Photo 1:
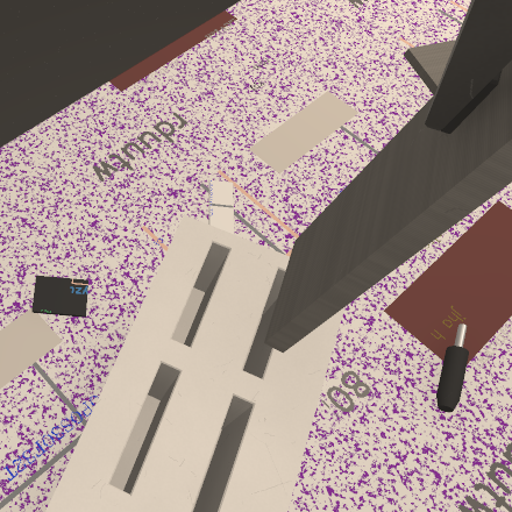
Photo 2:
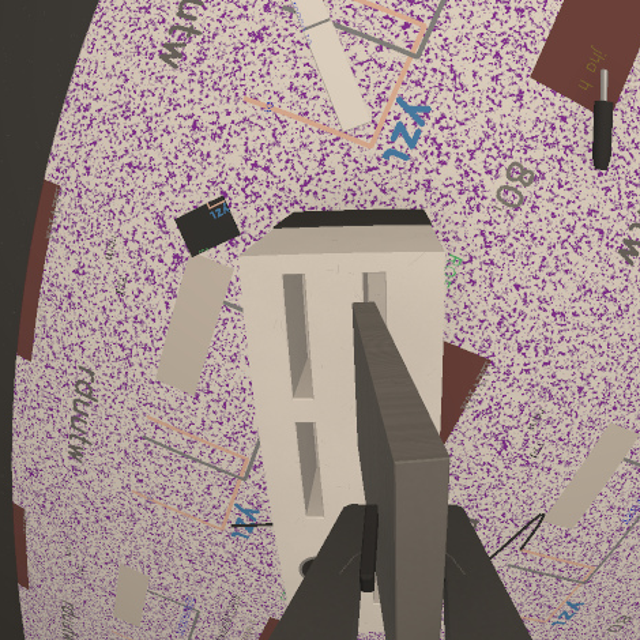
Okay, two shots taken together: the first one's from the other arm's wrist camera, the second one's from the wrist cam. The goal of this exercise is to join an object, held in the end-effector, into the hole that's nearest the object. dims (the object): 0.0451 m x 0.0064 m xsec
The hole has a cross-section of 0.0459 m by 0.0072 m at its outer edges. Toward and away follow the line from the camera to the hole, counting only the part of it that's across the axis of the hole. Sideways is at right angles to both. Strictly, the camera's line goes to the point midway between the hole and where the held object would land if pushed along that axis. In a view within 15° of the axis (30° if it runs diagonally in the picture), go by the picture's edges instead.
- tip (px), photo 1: [289, 293]
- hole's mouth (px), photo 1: [270, 320]
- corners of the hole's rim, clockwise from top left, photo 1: [278, 268], [297, 275], [262, 378], [242, 369]
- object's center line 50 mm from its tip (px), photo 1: [395, 196]
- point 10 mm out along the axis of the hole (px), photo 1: [281, 309]
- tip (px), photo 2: [365, 376]
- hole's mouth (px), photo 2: [375, 339]
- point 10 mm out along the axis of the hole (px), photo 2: [374, 350]
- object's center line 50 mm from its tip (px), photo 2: [383, 452]
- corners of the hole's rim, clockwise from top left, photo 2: [362, 273], [384, 273], [386, 398], [366, 399]
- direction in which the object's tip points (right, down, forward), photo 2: [-0.09, -0.23, 0.97]
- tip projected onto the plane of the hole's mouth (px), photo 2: [368, 345]
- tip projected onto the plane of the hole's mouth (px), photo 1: [262, 323]
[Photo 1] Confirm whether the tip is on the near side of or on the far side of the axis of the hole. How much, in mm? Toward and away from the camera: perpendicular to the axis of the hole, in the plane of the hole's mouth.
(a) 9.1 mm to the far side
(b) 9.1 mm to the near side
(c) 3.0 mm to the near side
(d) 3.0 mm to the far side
c
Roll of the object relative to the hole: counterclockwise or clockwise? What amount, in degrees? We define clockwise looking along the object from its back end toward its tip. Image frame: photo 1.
0.0°
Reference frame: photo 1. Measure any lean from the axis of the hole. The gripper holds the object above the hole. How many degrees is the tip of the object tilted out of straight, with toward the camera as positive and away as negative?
+8.2°
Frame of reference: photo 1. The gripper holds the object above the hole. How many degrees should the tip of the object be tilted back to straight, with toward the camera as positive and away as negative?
-8.2°
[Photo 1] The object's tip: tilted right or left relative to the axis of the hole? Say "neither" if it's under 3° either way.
left
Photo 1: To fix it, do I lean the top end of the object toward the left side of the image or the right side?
Left side
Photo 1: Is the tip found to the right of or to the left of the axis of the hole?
left
